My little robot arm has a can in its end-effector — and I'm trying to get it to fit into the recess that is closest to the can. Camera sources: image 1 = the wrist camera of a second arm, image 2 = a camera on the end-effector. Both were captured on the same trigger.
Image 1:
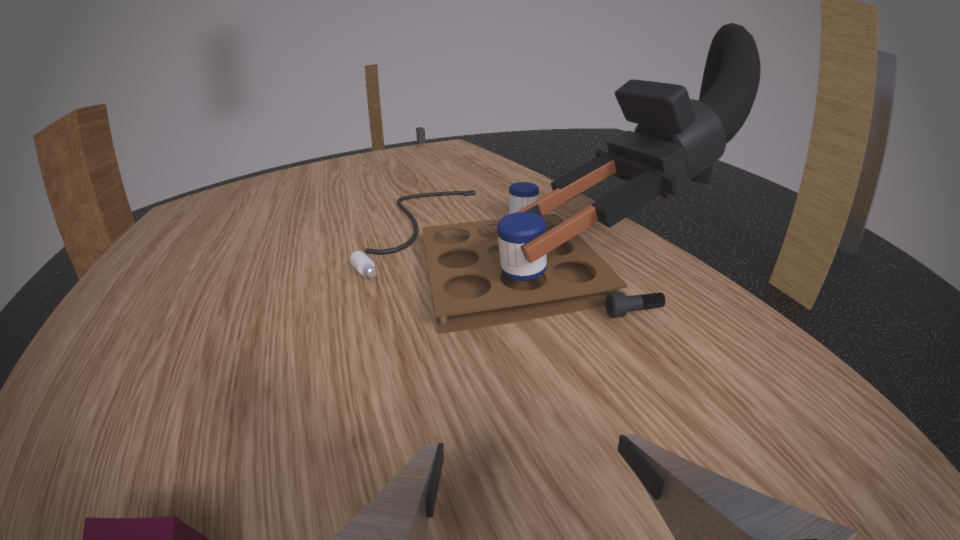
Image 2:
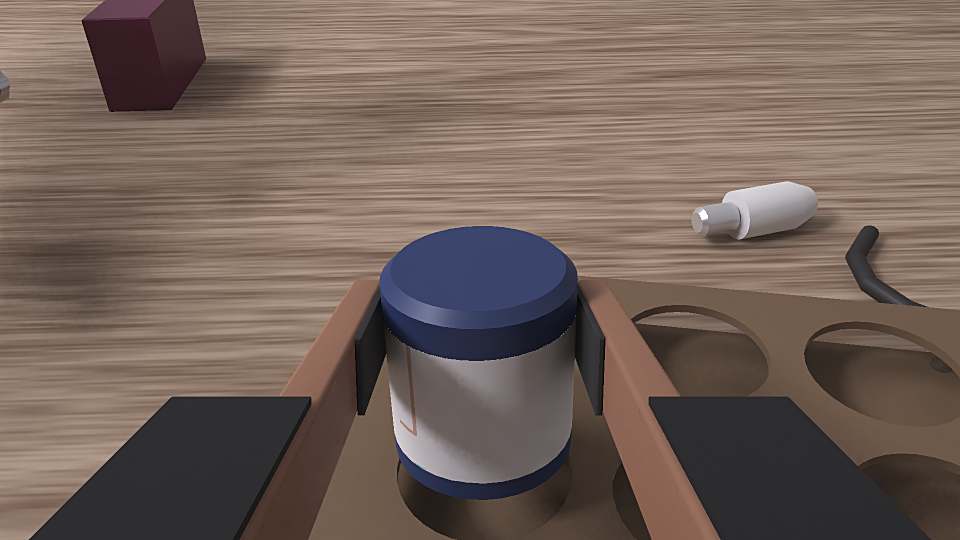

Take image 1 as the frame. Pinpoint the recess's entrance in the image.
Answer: [523, 277]
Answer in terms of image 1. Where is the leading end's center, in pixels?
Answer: [524, 269]
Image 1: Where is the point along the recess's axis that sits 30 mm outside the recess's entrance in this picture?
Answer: [524, 242]
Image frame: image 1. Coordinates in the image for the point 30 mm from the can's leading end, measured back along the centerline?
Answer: [521, 233]
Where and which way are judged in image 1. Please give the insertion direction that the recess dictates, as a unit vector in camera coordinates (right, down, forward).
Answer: [0.02, 0.86, 0.52]
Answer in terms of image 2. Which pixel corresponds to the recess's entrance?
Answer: [484, 467]
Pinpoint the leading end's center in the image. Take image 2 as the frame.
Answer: [483, 442]
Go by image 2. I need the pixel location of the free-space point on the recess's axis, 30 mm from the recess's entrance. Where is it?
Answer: [483, 355]
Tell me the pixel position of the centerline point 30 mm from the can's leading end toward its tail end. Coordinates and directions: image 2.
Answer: [479, 313]
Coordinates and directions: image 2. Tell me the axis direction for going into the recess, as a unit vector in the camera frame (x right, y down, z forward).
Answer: [0.01, 0.82, 0.58]
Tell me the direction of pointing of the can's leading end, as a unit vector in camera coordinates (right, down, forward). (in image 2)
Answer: [0.03, 0.87, 0.49]
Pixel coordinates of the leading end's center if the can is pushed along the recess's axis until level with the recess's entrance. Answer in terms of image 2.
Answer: [483, 468]
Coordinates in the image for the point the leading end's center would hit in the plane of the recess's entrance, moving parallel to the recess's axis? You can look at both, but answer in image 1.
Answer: [523, 277]
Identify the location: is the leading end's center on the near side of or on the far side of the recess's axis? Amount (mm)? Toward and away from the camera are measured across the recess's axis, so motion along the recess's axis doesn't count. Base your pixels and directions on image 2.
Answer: near side, 0.2 mm
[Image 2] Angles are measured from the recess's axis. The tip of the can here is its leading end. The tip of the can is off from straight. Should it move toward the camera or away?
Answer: away
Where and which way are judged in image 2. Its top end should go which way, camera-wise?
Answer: Toward the camera.
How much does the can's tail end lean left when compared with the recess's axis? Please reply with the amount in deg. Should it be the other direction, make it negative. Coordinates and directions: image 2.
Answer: 1
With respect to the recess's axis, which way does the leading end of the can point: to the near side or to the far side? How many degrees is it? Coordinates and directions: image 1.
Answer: far side, 4°
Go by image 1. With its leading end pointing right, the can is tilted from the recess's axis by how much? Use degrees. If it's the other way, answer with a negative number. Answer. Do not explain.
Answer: 5
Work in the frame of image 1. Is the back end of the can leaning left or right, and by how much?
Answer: Left, 5°
